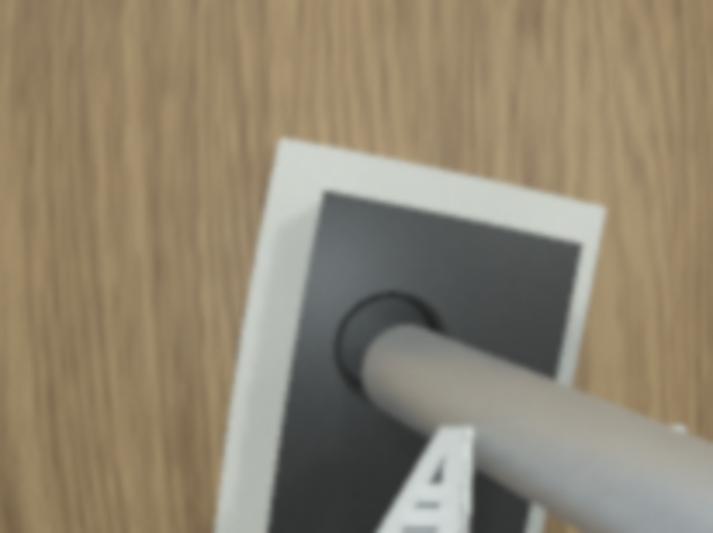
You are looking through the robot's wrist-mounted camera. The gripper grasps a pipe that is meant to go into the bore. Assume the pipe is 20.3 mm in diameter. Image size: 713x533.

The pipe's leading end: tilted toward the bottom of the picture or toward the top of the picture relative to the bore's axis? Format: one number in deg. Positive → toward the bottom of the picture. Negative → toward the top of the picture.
-7
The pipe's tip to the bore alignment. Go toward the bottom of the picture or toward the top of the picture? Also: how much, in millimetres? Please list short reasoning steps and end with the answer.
Leading end at (403, 369), bore at (392, 349)
Gap along the axis ≈ 6.8 mm
Pushed straight in, it lands at (400, 365)
Its miss has a component of 16.2 px toward the bottom of the picture
Scale that way ≈ 4.23 px/mm
Offset = 16.2 / 4.23 = 3.8 mm
So: Up, 3.8 mm
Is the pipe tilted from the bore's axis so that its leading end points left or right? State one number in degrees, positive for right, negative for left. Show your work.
Leading end at (403, 369)
50 mm back along its center line: (529, 432)
If it were straight, that would be at (435, 404)
The difference has a component of 98.0 px right
At about 5.73 px/mm, that's 98.0 / 5.73 = 17.1 mm
Its back end leans asin(17.1 / 50) = 20° that way, so its leading end points left
So: -20
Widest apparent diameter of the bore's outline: 103 px
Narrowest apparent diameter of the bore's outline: 101 px
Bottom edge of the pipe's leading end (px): (401, 412)
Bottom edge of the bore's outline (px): (393, 401)
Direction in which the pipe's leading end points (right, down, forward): [-0.55, -0.21, 0.80]
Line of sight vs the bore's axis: 8°
